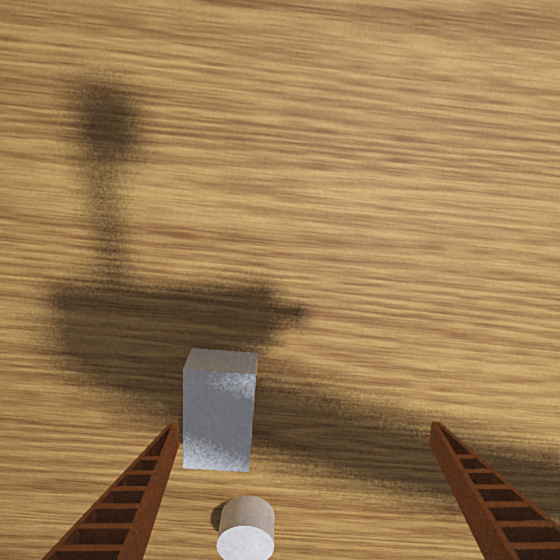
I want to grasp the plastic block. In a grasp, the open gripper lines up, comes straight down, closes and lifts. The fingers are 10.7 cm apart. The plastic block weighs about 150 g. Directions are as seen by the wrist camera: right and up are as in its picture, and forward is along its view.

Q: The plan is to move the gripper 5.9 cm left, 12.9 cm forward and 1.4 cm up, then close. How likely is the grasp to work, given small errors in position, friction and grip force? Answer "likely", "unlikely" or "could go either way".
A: unlikely

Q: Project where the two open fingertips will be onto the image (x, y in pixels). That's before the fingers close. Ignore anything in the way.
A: (146, 347) and (285, 346)

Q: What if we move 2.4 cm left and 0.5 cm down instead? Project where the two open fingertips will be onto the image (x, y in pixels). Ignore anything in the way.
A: (121, 445) and (372, 444)

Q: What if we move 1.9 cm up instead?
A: (178, 387) and (430, 386)
